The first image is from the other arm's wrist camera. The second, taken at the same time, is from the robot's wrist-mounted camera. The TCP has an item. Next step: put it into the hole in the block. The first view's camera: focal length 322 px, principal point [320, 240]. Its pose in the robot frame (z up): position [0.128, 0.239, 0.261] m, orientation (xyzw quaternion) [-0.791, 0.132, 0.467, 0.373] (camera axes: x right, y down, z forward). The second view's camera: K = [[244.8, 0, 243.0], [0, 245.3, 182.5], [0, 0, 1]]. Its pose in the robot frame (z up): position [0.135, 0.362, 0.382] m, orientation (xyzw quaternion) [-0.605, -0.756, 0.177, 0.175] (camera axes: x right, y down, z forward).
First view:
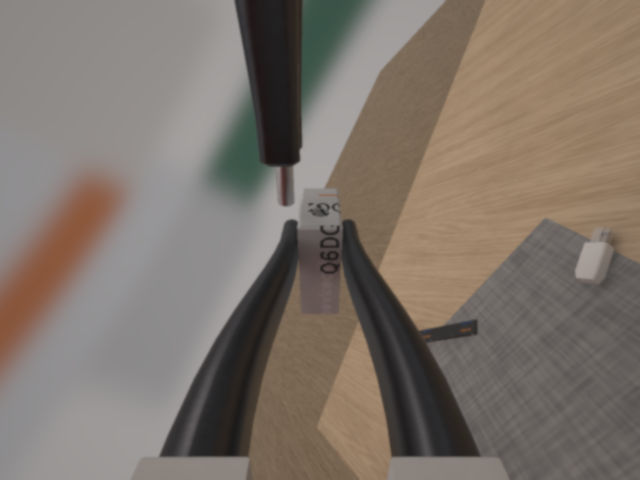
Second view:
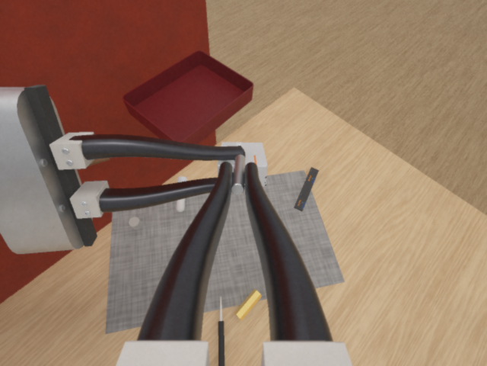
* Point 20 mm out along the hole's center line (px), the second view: [233, 190]
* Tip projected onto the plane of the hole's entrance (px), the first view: [286, 206]
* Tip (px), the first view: [286, 202]
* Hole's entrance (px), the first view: [320, 211]
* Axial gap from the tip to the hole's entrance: 2.0 mm
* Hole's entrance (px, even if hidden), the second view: [234, 177]
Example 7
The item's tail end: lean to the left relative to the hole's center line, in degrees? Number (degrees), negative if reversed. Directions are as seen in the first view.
-1
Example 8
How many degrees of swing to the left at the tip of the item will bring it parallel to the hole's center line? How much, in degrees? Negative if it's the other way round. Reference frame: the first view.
-1
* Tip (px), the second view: [240, 159]
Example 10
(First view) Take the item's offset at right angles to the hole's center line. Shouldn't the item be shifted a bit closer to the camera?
Yes
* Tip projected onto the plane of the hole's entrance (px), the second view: [240, 158]
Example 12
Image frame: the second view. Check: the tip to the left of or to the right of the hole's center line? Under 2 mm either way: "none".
Right
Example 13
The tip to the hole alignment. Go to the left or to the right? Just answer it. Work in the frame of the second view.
Left
